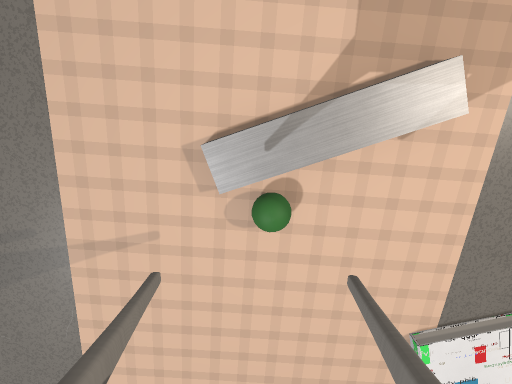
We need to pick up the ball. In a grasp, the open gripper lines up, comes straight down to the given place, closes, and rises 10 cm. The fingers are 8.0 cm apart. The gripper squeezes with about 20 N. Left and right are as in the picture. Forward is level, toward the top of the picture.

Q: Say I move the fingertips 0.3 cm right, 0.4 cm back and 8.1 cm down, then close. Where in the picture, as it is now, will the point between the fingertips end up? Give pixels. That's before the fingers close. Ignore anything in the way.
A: (259, 217)

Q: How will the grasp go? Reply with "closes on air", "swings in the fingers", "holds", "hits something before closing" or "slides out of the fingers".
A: slides out of the fingers

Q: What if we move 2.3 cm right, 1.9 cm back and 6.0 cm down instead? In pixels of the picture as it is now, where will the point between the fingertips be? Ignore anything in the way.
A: (289, 250)

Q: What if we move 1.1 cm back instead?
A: (254, 300)
